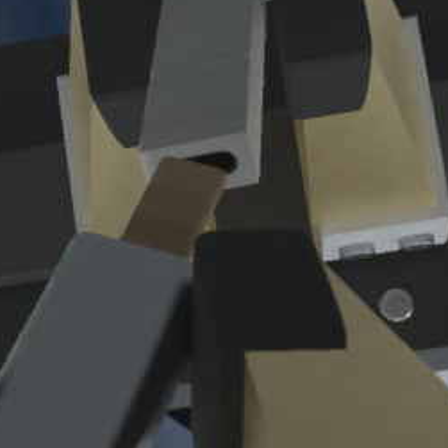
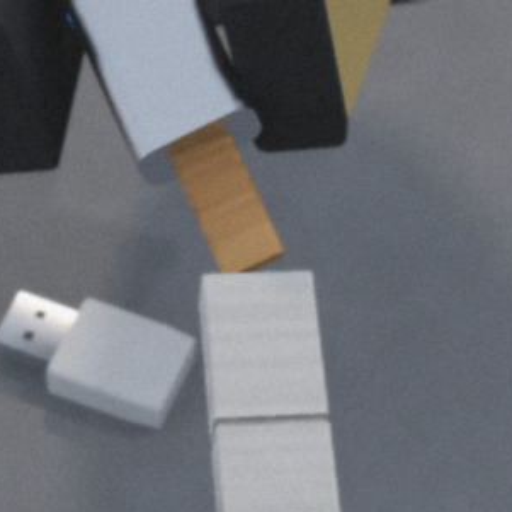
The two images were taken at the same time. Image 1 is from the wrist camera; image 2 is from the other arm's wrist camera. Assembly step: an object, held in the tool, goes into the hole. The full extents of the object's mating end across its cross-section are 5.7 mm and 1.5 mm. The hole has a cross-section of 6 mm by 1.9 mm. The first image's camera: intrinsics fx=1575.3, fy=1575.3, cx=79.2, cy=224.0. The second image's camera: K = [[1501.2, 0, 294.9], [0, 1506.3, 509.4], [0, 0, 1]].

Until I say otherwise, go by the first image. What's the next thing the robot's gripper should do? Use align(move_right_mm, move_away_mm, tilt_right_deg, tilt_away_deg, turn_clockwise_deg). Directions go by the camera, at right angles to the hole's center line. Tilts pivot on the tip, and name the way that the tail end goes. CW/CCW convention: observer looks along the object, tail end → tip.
align(0.3, 2.0, 15, -14, -18)
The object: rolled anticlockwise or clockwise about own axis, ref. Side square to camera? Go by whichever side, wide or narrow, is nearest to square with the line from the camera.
anticlockwise
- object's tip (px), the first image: (194, 168)
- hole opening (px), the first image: (198, 167)
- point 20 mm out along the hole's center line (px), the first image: (183, 318)
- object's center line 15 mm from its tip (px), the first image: (126, 306)
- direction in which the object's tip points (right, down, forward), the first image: [0.38, -0.70, 0.61]
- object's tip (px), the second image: (254, 267)
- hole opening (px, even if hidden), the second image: (255, 288)
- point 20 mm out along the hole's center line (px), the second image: (235, 93)
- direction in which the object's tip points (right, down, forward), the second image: [0.40, 0.90, -0.19]
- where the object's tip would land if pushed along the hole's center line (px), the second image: (258, 301)
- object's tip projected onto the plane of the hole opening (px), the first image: (197, 146)
